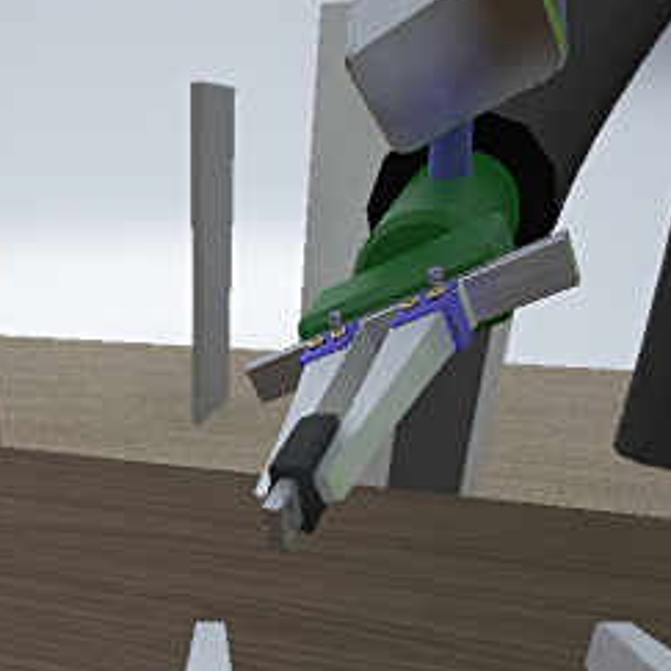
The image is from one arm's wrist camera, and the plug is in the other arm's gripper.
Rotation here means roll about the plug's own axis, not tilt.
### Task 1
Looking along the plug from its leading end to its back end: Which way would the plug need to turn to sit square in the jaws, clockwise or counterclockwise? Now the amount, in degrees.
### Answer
Counterclockwise, 18.7 degrees
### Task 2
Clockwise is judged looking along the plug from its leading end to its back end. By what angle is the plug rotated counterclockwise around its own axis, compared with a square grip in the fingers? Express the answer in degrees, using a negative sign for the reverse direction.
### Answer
-18.7
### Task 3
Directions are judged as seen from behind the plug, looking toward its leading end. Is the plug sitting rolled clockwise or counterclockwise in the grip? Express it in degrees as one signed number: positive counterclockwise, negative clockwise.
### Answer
+18.7
